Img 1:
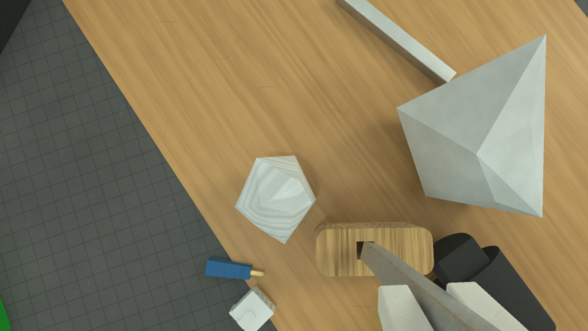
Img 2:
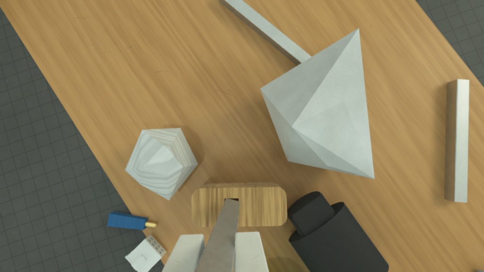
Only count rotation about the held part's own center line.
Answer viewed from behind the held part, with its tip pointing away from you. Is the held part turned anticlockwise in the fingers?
no

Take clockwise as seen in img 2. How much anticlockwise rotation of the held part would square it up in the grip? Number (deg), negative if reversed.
17

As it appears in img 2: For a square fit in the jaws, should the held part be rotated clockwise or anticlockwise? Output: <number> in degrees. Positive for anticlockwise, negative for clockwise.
17

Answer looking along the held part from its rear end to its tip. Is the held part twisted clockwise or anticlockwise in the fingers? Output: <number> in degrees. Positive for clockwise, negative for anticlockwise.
17

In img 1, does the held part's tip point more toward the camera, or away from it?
away
